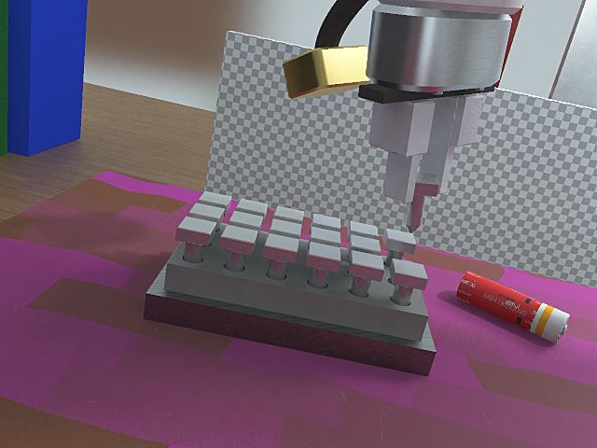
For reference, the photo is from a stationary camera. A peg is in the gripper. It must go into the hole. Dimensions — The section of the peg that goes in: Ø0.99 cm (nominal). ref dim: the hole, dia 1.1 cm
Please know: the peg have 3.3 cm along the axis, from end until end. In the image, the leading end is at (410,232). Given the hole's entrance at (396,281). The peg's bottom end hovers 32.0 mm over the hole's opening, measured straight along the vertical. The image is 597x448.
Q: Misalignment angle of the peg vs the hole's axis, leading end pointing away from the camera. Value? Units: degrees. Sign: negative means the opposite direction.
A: +4

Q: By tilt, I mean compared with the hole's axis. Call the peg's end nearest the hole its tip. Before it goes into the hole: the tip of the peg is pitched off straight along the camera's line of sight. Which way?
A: Away from the lens

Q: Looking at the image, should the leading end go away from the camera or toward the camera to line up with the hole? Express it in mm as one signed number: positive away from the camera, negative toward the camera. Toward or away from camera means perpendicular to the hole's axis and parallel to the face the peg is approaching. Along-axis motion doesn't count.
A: 0

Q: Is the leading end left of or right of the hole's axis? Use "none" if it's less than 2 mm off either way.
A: none
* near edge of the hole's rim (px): (395,285)
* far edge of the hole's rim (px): (397,277)
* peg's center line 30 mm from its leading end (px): (419,182)
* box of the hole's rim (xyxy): [387, 276, 405, 286]
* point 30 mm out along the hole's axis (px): (409,235)
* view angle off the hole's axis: 66°
